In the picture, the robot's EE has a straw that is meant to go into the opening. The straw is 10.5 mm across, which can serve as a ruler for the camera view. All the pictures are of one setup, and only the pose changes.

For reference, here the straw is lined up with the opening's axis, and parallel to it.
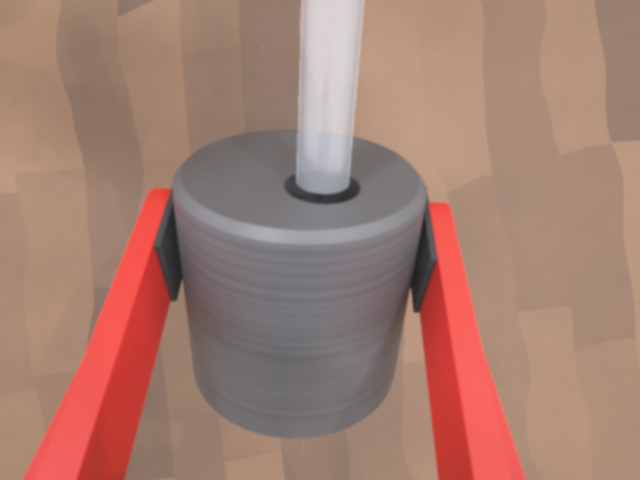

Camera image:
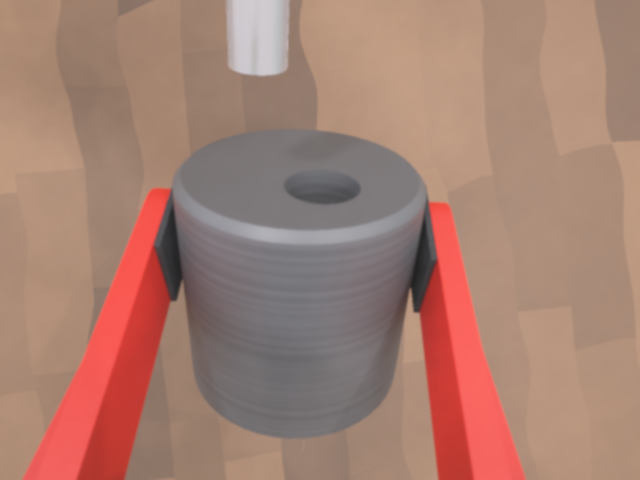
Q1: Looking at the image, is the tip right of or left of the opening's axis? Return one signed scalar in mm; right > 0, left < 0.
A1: -13

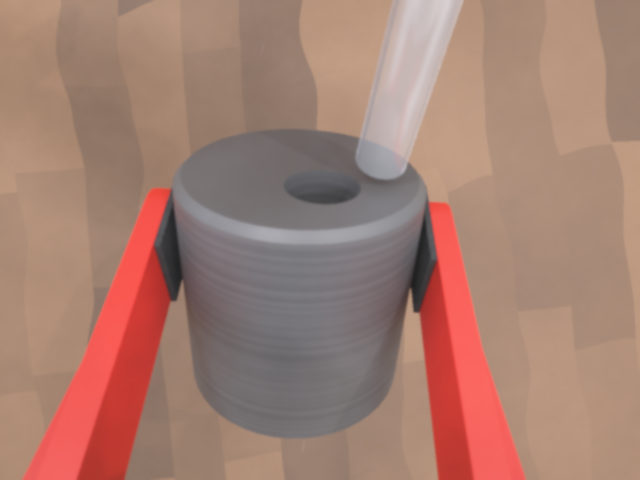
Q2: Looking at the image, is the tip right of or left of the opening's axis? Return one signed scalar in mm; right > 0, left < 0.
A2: +11

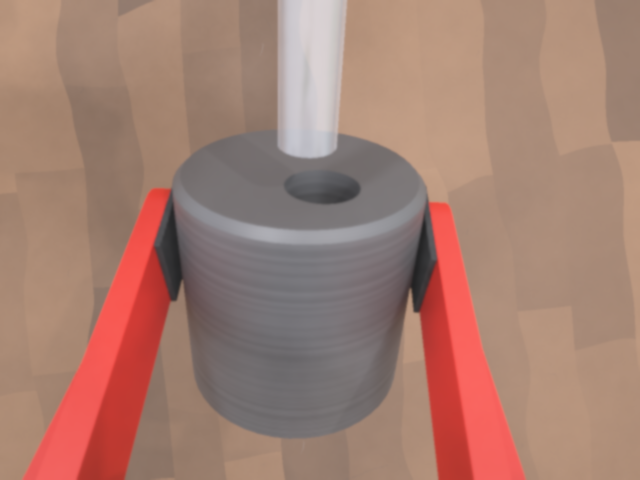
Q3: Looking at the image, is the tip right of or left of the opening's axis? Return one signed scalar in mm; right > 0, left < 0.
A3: -3

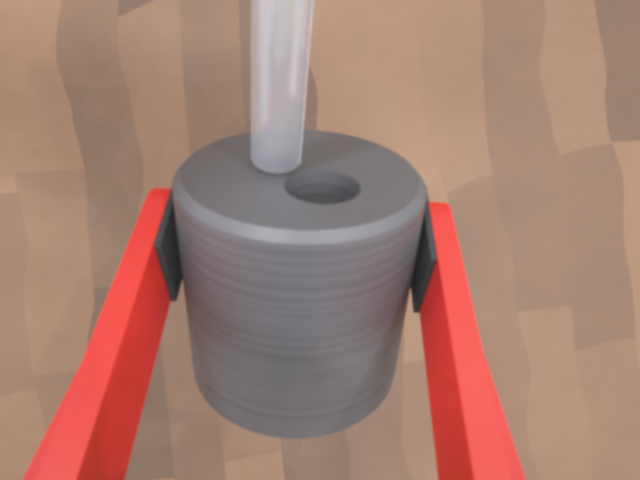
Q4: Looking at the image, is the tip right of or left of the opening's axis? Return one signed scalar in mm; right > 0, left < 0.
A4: -10

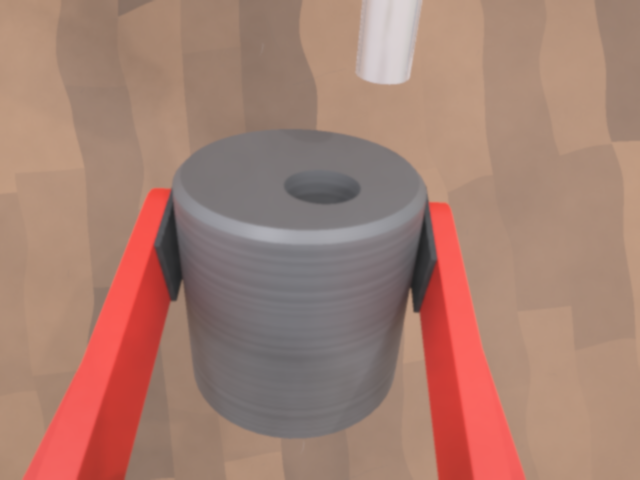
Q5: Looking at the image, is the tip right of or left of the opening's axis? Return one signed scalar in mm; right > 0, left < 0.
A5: +10

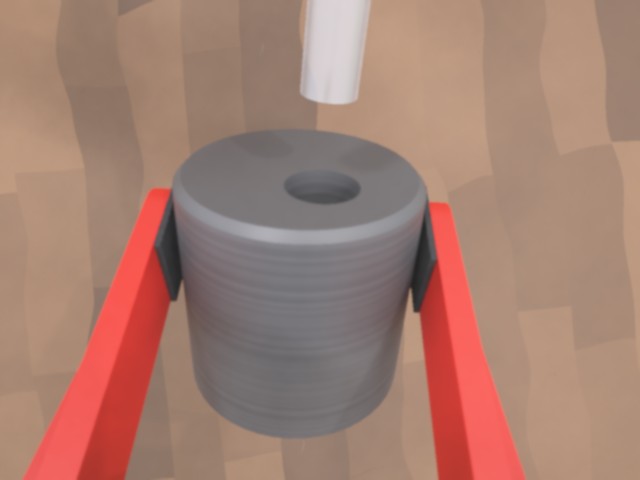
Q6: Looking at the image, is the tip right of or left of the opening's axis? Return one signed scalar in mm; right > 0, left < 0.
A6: 0

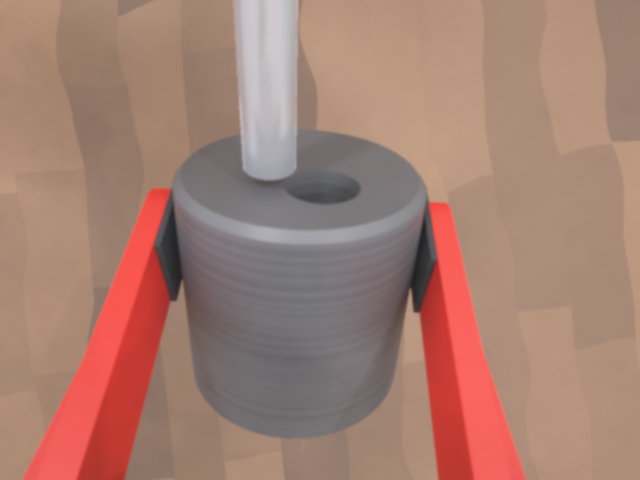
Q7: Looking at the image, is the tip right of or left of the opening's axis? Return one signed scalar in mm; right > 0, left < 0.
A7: -11
